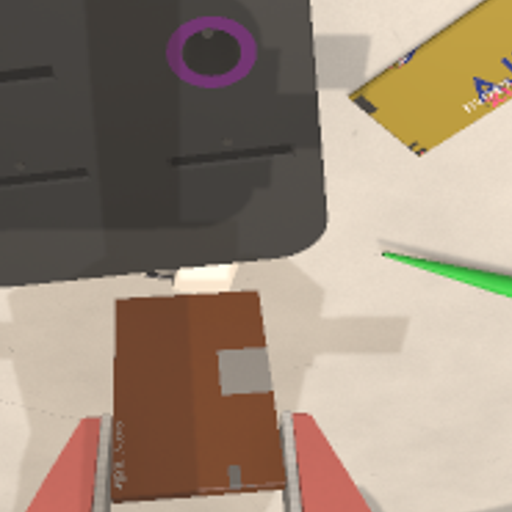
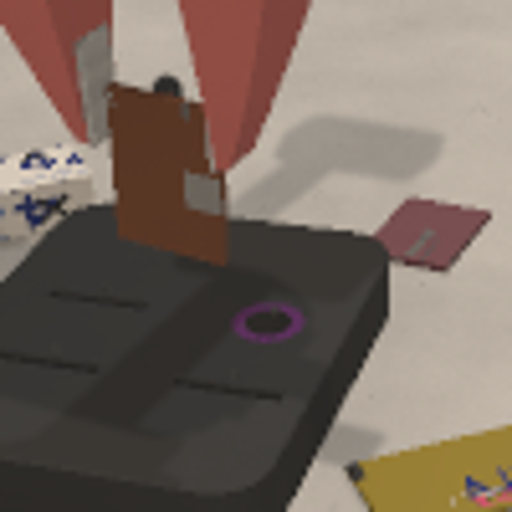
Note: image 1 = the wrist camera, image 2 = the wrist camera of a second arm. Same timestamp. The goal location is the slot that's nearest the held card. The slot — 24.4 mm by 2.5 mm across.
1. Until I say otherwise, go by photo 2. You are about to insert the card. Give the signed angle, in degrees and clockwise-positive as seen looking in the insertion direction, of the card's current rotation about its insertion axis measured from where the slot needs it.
+9°
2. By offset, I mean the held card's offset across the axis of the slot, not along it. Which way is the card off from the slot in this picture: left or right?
left
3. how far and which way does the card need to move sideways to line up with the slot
8 mm right
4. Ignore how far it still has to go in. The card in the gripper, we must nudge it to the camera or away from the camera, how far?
To the camera, 3 mm.
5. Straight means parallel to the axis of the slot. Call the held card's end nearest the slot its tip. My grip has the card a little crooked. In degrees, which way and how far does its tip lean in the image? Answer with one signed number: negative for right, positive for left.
3°
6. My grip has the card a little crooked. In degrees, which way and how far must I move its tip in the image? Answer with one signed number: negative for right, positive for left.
-3°
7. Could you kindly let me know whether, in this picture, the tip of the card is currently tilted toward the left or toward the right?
The tip is tilted toward the left.
